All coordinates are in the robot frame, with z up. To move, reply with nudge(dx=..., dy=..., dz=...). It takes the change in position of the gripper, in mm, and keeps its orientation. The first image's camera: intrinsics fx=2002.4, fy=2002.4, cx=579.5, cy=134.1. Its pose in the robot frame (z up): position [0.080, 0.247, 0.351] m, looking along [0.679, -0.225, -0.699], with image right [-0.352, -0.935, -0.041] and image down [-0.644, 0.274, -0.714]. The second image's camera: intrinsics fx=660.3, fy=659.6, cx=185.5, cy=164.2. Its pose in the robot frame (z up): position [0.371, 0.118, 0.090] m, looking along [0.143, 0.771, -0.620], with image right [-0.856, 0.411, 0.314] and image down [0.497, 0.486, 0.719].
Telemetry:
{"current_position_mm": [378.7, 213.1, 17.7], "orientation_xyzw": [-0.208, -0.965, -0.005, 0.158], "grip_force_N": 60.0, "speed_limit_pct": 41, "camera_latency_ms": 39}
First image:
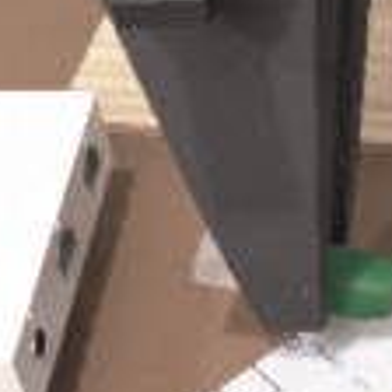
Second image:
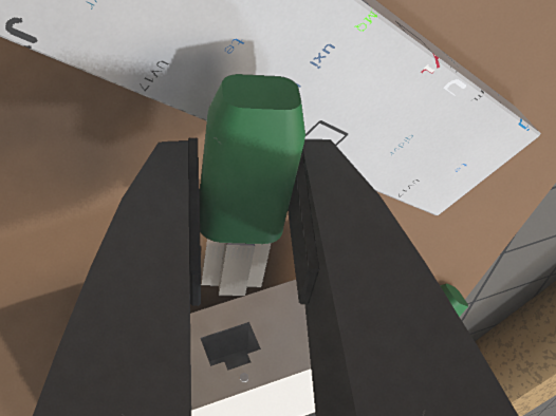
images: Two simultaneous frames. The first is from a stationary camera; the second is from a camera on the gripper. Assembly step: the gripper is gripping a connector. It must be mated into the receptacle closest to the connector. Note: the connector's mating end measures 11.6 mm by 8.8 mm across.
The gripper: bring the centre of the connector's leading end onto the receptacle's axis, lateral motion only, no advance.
nudge(dx=0.1, dy=0.0, dz=0.8)
